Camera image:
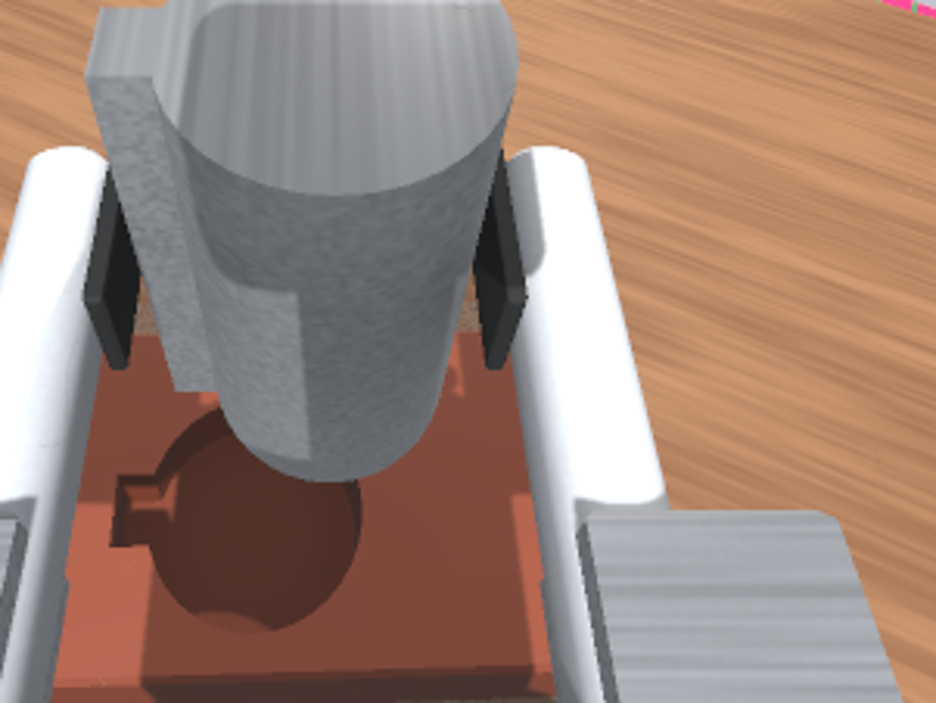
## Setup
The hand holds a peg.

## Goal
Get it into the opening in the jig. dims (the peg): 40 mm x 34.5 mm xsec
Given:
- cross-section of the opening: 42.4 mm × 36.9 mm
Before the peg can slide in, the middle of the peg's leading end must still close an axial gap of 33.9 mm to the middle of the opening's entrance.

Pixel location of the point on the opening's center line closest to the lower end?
(254, 434)
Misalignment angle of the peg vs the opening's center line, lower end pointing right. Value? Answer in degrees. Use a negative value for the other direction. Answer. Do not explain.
3
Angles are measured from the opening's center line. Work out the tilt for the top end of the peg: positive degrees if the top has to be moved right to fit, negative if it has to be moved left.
+3°
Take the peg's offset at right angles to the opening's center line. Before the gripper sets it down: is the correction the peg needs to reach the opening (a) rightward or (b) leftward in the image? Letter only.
b
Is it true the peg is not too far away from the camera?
No
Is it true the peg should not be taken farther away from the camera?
Yes
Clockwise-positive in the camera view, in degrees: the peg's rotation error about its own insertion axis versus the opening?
2°
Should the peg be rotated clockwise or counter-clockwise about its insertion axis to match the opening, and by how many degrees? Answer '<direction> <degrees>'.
counter-clockwise 2
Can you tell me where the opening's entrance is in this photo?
(255, 507)
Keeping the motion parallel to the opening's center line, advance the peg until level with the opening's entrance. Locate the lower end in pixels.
(318, 442)
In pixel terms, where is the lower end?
(328, 362)
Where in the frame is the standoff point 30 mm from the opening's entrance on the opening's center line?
(254, 444)
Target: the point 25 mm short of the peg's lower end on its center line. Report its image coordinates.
(330, 282)
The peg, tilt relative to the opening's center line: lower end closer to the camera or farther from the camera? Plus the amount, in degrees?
0 degrees
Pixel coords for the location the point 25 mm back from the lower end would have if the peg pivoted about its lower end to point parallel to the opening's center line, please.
(339, 282)
